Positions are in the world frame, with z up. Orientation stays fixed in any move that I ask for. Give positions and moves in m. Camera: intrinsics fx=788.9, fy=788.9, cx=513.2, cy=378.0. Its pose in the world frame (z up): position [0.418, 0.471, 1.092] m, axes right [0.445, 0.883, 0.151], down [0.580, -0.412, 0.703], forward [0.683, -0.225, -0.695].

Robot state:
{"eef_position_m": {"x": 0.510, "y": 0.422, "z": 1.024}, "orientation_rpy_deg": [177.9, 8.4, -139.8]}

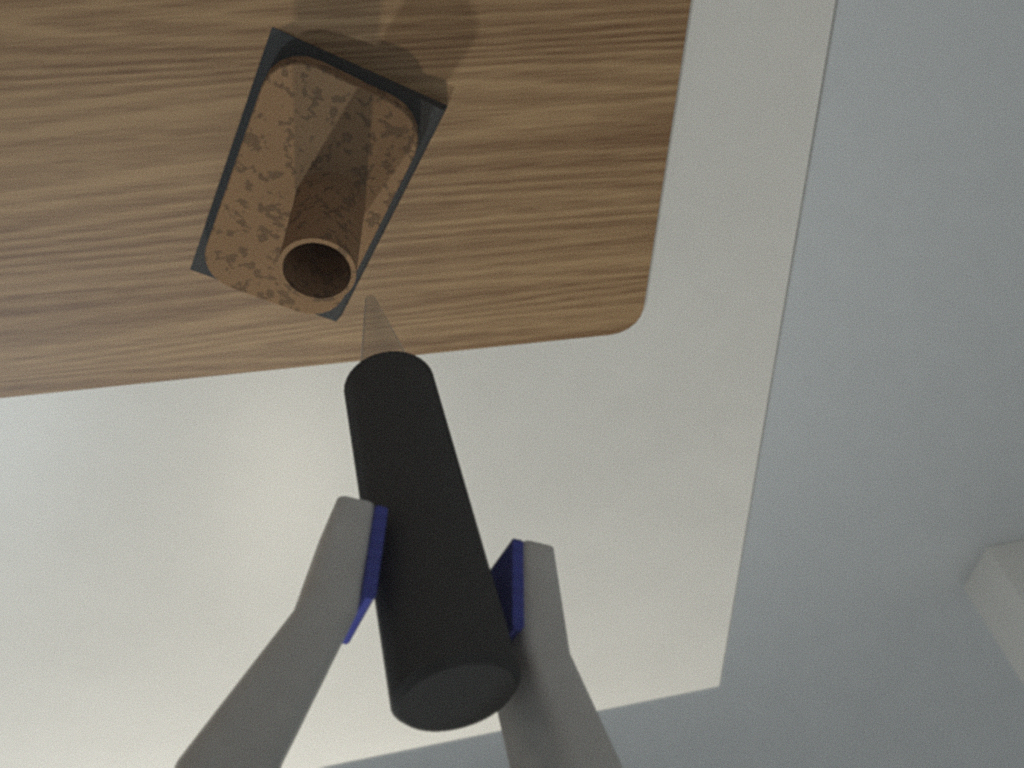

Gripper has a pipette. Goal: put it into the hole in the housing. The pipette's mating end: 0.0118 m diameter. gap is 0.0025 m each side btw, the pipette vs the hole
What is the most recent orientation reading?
[177.9, 8.4, -139.8]

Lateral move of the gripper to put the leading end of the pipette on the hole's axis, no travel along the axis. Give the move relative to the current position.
{"x": 0.001, "y": -0.018, "z": -0.001}
